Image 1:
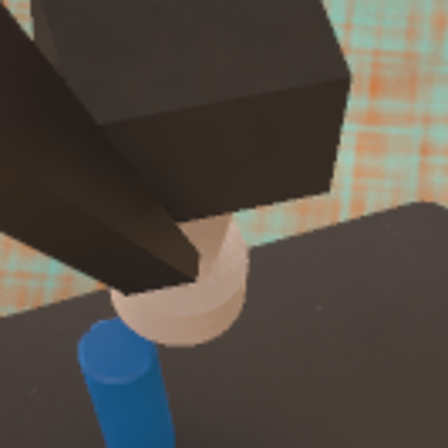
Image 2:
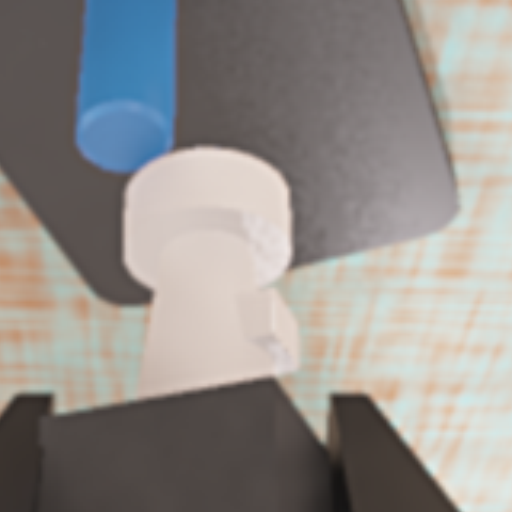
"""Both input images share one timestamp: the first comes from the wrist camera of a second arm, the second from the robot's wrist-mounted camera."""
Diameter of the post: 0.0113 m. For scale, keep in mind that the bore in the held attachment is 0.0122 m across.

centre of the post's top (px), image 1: (116, 347)
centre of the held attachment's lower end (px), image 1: (177, 288)
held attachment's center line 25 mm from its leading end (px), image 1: (181, 180)
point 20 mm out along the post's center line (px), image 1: (95, 267)
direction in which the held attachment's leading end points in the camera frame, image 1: [-0.10, 0.36, 0.93]
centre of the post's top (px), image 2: (124, 142)
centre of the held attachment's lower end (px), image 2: (206, 198)
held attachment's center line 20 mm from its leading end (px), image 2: (208, 343)
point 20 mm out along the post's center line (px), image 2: (117, 276)
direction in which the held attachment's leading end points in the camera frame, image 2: [0.00, -0.89, 0.46]
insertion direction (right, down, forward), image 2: [0.00, -0.83, 0.56]
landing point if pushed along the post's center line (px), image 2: (206, 191)
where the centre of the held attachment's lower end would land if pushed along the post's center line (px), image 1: (178, 293)
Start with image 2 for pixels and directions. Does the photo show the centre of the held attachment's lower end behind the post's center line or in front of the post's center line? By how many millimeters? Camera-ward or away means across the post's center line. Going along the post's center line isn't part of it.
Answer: 8 mm behind
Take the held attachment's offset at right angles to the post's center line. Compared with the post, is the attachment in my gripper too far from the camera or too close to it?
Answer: It's too far from the camera.
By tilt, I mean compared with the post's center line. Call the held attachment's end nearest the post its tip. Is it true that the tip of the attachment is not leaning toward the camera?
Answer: No
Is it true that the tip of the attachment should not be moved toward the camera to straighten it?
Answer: Yes
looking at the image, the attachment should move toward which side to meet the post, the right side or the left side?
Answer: the left side
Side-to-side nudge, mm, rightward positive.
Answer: -10 mm
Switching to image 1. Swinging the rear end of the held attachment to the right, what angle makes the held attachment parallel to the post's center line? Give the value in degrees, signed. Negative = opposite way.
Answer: -6.5
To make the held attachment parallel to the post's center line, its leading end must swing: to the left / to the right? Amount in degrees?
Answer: 6.5 deg right
